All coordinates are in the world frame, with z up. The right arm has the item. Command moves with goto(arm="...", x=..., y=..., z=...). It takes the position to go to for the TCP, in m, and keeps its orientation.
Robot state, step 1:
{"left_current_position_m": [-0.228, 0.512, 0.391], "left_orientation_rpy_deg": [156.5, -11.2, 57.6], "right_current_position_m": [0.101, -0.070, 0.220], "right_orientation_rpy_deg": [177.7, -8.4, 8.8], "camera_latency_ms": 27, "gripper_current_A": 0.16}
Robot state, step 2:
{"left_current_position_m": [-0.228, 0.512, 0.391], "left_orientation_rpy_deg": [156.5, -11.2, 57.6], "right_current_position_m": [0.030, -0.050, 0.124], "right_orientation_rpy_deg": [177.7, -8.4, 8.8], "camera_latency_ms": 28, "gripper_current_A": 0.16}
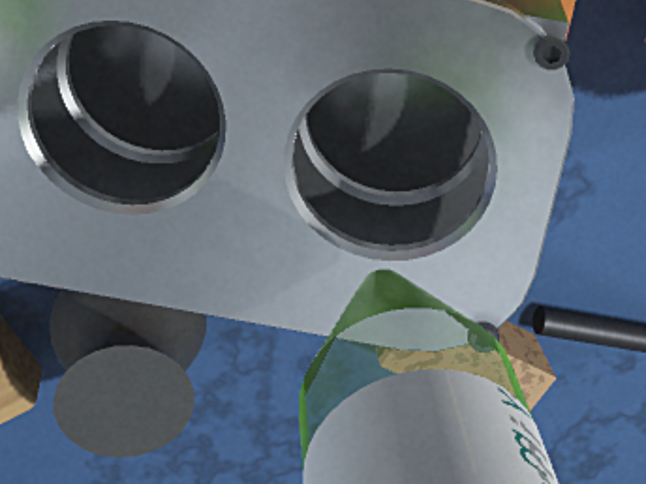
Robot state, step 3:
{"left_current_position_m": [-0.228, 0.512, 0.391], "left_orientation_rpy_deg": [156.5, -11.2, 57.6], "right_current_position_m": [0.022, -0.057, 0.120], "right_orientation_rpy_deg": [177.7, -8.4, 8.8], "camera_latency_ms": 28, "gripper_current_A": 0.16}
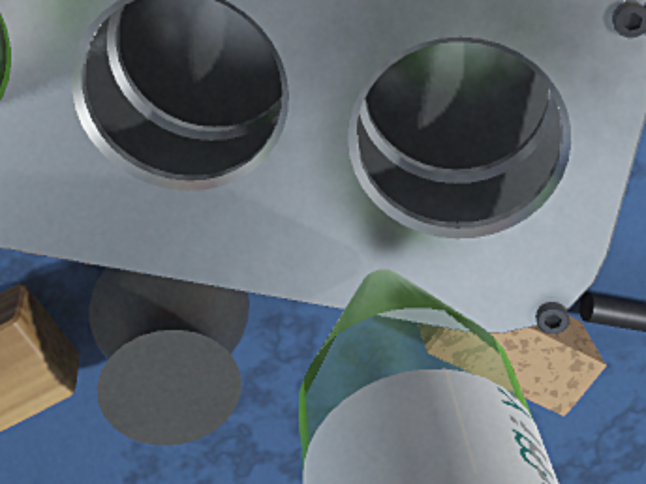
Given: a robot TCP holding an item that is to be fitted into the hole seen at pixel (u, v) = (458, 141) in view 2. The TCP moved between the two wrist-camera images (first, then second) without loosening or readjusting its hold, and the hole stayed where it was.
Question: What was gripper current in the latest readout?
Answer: 0.16 A

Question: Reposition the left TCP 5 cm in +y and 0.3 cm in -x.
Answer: goto(arm="left", x=-0.231, y=0.562, z=0.391)
